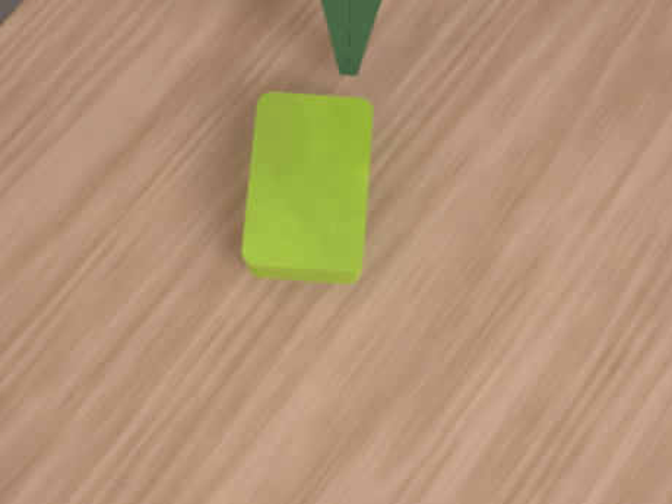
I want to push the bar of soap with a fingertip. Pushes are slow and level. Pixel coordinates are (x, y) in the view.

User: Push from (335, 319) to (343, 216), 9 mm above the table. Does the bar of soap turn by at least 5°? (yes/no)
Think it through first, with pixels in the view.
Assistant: In the view, it goes mostly up.
The center of mass is at (309, 188).
The push's line passes right of the center of mass.
Pushing up, right of the center of mass, turns it counterclockwise.
Answer: yes
